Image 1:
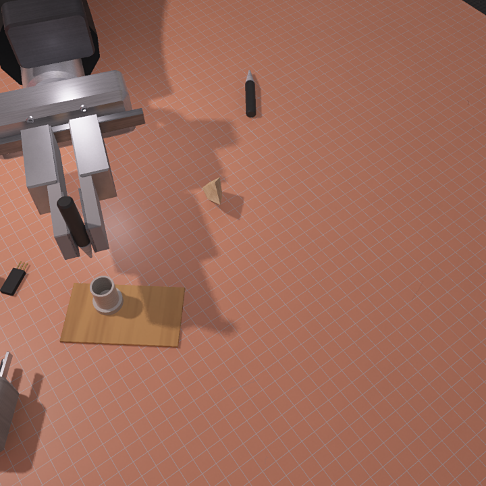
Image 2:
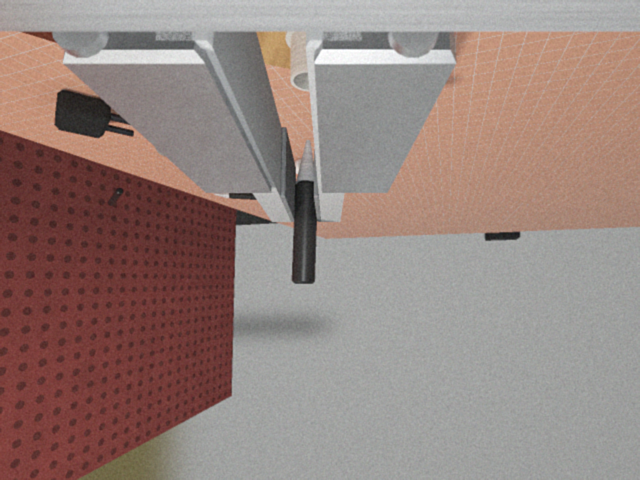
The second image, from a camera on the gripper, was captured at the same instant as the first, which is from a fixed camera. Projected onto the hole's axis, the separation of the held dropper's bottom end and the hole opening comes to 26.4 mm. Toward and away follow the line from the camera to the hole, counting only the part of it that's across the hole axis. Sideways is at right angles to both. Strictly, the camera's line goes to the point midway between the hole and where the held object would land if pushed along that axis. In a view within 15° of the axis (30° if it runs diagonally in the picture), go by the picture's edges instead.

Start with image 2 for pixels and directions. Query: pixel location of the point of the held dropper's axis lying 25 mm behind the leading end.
[305, 206]

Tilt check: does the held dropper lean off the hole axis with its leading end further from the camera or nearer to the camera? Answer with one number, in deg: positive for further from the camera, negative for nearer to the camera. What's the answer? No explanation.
0

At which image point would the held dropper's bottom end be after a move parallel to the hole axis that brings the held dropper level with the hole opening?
[308, 74]

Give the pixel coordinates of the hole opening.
[309, 81]

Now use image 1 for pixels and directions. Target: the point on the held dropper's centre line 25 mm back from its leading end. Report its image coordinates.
[79, 232]

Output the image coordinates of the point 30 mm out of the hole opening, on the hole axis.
[91, 260]

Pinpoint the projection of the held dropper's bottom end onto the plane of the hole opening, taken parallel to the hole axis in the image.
[100, 279]

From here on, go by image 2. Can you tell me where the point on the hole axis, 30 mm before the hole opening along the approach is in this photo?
[308, 154]

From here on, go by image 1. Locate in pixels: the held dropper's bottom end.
[91, 256]

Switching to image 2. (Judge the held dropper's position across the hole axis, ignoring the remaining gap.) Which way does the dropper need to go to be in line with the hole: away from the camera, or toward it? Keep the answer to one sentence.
It needs to go away from the camera.

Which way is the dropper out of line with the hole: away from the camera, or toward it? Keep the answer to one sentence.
It is out of line toward the camera.

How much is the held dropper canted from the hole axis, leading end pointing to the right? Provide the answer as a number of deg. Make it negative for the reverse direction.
2

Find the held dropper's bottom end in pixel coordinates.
[308, 140]

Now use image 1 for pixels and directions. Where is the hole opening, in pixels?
[101, 286]
